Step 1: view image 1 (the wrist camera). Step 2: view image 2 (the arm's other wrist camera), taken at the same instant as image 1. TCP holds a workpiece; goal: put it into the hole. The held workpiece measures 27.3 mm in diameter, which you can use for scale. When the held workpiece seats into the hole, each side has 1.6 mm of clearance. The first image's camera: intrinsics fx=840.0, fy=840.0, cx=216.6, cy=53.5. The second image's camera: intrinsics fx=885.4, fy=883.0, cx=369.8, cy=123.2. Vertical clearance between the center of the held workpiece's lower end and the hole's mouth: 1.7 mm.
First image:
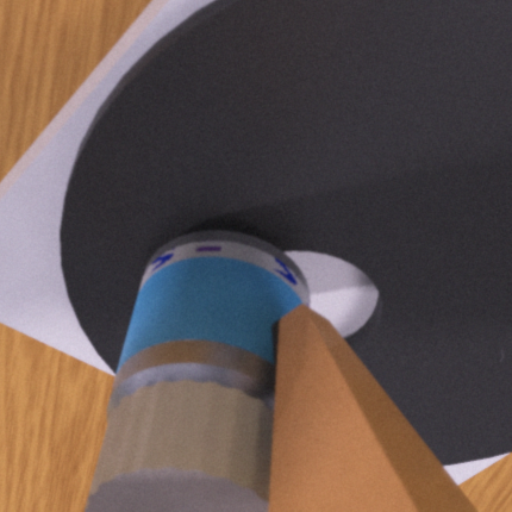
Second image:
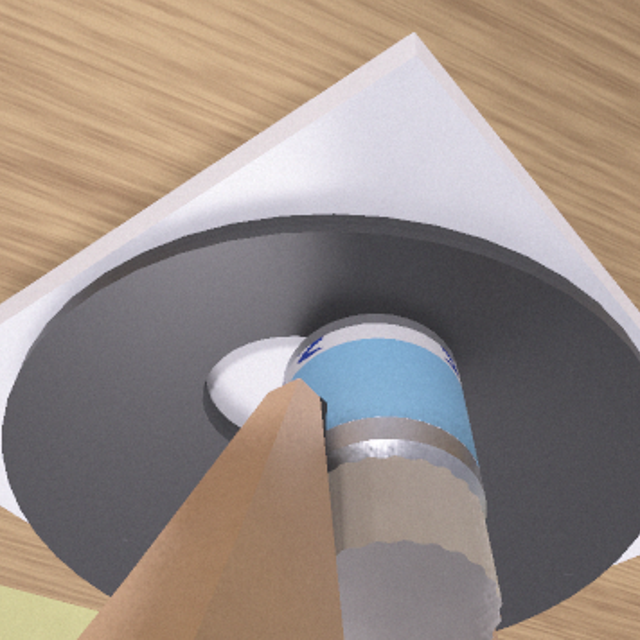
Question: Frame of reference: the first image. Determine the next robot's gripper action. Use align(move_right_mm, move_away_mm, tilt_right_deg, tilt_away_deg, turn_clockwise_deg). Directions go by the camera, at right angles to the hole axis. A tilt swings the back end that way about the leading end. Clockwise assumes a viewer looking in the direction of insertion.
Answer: align(10.6, 10.1, 7, 2, 0)
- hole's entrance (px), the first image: (292, 315)
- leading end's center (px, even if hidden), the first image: (227, 284)
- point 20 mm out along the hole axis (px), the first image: (302, 420)
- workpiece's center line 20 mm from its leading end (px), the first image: (210, 388)
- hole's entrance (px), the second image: (296, 403)
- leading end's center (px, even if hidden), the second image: (370, 375)
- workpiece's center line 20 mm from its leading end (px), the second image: (378, 476)
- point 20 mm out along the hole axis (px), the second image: (286, 513)
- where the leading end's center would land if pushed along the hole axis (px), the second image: (370, 367)
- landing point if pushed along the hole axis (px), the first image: (227, 276)

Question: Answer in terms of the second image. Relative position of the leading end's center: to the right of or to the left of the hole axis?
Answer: right

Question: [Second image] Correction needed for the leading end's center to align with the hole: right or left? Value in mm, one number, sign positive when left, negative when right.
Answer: 12
